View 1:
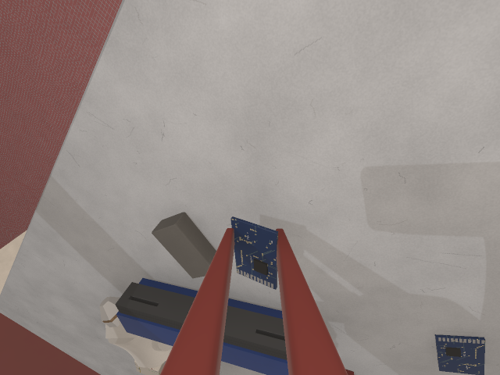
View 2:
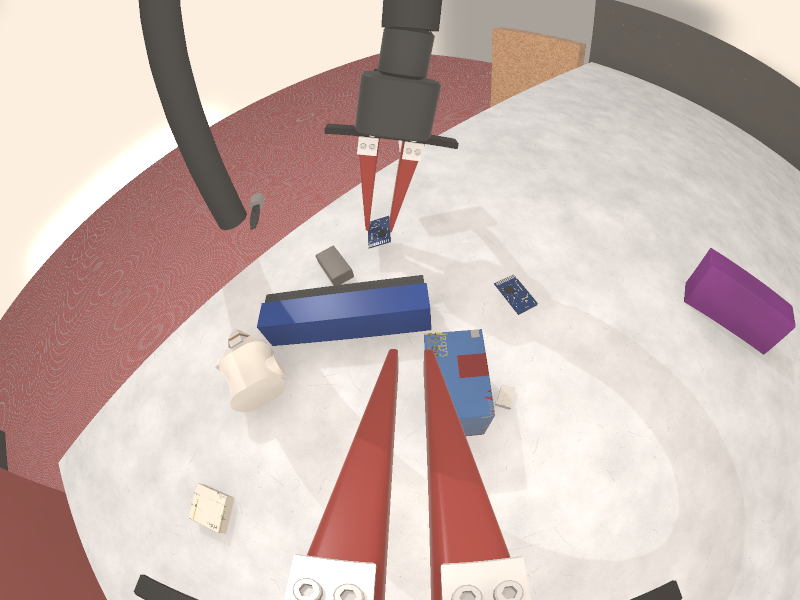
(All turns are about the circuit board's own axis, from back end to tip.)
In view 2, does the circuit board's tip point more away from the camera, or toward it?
toward

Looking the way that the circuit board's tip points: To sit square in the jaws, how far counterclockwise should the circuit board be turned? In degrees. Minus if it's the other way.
27.5

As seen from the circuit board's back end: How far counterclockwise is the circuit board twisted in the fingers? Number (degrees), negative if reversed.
-27.5

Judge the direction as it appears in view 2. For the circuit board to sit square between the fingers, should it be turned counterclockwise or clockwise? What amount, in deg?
clockwise, 27.5°
